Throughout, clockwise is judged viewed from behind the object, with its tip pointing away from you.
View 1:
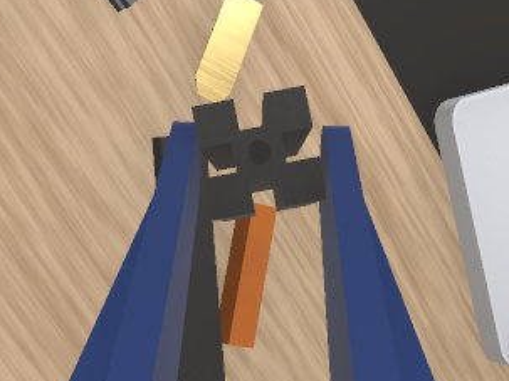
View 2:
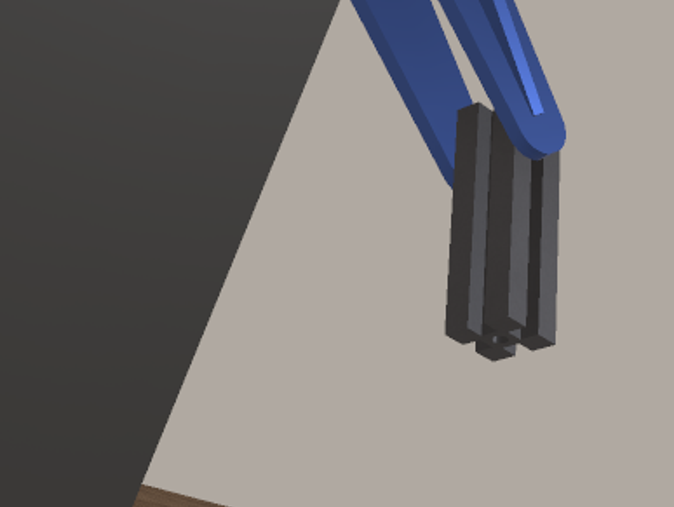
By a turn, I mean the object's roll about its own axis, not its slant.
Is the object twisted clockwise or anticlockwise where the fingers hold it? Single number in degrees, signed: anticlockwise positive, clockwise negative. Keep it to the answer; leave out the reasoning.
12.6
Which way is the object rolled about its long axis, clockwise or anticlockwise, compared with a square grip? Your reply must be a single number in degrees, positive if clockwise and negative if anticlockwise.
-12.6
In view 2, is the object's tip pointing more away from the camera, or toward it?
Toward
